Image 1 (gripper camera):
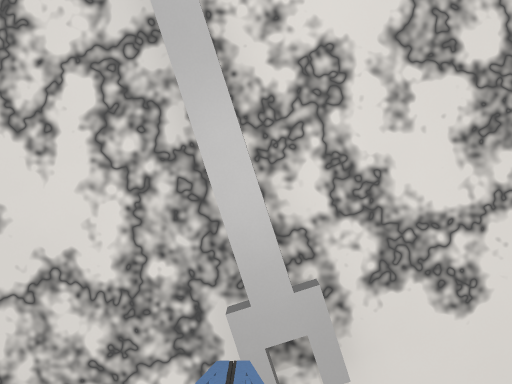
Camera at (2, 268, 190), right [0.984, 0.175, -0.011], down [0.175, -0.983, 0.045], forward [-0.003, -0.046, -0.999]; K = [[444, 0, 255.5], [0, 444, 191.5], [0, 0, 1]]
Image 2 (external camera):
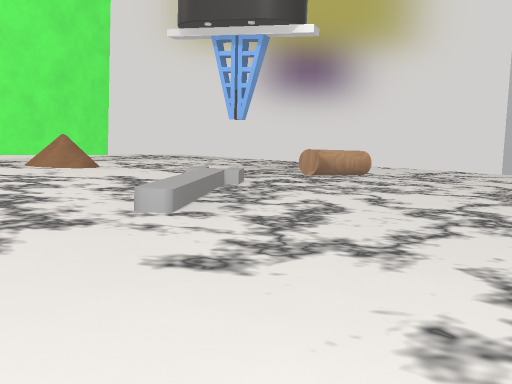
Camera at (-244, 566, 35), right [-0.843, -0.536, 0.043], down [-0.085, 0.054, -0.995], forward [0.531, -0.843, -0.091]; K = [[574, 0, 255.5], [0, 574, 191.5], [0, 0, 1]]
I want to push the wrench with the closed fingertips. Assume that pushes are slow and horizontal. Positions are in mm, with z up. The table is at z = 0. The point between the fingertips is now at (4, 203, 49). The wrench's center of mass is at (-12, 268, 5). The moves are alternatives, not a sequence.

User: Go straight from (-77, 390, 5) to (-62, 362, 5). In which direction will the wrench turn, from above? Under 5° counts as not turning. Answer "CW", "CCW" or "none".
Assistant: none

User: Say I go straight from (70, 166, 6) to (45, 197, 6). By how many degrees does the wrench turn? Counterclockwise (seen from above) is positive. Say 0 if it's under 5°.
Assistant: 0

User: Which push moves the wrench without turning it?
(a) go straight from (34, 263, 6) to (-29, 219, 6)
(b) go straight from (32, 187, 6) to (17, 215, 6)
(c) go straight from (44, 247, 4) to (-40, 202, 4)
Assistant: (b)
